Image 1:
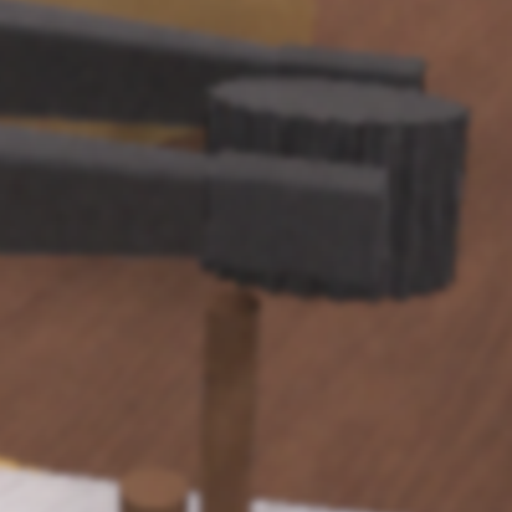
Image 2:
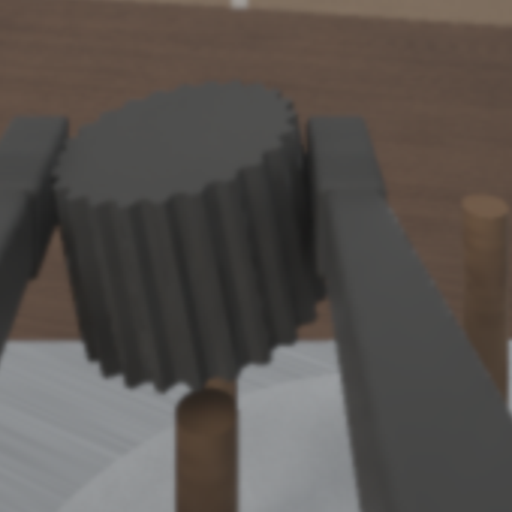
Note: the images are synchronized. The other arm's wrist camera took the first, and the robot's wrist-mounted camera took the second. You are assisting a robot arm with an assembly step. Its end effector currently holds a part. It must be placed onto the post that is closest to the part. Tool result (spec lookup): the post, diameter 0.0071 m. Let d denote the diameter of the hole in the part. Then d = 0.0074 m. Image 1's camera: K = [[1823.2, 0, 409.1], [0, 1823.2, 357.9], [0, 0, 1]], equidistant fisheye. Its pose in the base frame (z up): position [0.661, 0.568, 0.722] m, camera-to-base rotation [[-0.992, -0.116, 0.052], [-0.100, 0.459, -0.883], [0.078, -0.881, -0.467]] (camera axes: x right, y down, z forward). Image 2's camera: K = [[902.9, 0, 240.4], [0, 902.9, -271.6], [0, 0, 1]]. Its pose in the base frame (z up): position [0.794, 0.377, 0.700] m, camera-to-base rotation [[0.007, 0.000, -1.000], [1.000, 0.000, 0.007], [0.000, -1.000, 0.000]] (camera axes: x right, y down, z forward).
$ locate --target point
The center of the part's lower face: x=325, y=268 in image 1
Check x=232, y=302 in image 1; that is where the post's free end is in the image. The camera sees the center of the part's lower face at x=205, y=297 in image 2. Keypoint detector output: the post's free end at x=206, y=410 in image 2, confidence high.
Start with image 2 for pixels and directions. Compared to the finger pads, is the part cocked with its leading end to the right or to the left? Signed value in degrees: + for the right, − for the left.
+11

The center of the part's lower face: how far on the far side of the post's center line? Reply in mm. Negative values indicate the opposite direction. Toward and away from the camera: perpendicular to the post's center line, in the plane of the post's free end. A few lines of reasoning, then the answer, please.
Image 2: leading end at x=205, y=297, post at x=206, y=410
Image 1: leading end at x=325, y=268, post at x=232, y=302
Let g be the gap along the axis, d the offset away from image 2's camera, and s the offset to the right in image 2
s ≈ -0.1 mm
In image 2 it looks 11.1 mm out along the axis: 0.8 g + 0.6 d = 11.1
In image 1 it looks 10.8 mm across the axis (right is positive): 0.99 d - 0.14 s = 10.8
Solving: g = 5.7 mm, d = 10.9 mm
Answer: +10.9
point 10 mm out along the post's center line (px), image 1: x=235, y=226
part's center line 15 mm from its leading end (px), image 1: x=335, y=144
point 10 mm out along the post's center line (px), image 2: x=206, y=320
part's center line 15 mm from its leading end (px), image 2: x=182, y=177
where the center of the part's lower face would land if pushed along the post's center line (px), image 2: x=205, y=343
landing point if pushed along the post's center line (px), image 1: x=322, y=311
